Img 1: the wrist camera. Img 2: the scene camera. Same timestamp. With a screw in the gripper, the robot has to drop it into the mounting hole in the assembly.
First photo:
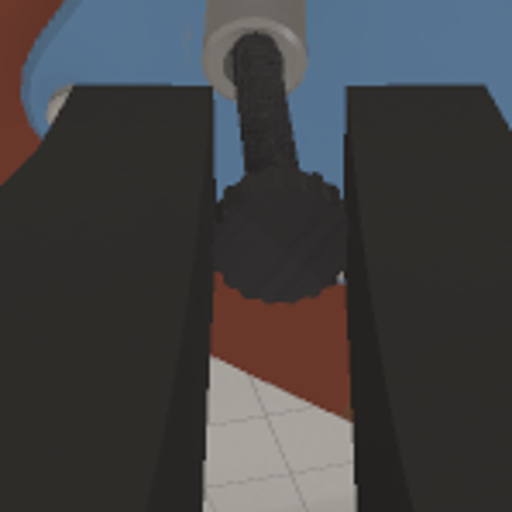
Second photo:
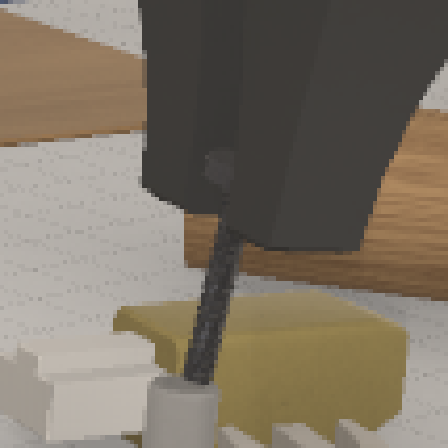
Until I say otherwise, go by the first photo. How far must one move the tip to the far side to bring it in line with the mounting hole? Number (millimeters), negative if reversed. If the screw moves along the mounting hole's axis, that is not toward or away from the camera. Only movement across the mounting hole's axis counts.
1.3
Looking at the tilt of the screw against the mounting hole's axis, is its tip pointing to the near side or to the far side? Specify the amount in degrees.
far side, 6°
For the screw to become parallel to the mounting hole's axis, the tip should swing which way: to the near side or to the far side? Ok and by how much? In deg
near side, 6°
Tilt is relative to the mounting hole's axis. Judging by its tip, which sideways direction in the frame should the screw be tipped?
Right
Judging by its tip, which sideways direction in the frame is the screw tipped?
Left
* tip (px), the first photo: (255, 51)
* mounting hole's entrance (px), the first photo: (254, 66)
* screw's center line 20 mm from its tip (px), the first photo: (281, 236)
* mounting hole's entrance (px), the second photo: (184, 383)
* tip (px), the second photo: (196, 379)
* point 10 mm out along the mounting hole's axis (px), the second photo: (195, 278)
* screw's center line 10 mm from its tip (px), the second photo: (220, 276)
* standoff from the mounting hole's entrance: 0.3 mm
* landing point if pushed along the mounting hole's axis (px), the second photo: (196, 382)
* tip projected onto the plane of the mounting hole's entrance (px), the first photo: (255, 48)
